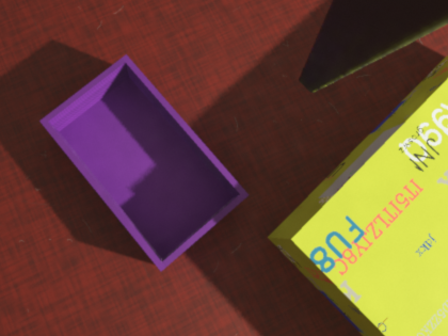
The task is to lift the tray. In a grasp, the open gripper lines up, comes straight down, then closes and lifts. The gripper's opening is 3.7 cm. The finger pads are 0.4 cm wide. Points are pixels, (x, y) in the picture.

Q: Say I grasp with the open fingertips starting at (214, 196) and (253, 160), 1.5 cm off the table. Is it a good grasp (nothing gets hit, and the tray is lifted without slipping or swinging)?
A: Yes
